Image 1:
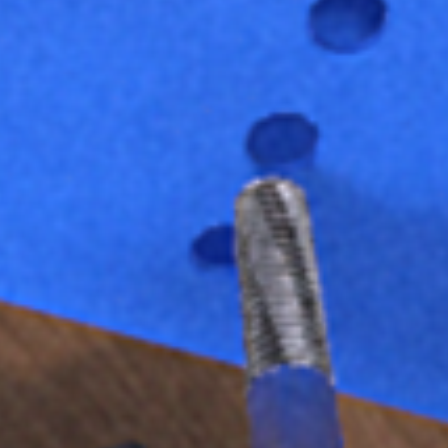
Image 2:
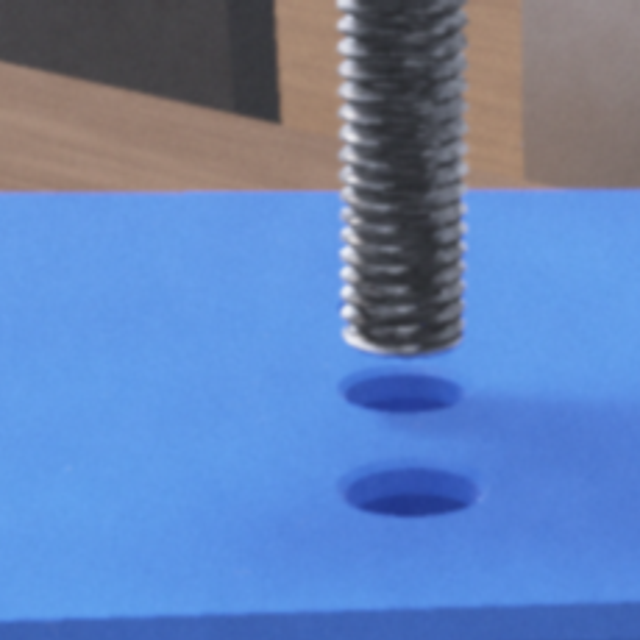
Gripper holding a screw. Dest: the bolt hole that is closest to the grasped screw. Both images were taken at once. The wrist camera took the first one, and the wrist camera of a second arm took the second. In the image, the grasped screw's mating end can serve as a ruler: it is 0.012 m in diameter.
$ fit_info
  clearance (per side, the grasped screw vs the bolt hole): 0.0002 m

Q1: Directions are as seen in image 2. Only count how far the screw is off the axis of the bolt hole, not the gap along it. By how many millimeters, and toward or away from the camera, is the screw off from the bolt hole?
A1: 6 mm toward the camera.
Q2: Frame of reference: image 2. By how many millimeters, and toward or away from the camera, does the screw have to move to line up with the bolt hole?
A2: 6 mm away from the camera.
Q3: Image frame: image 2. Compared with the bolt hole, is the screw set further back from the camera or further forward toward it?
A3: Further forward
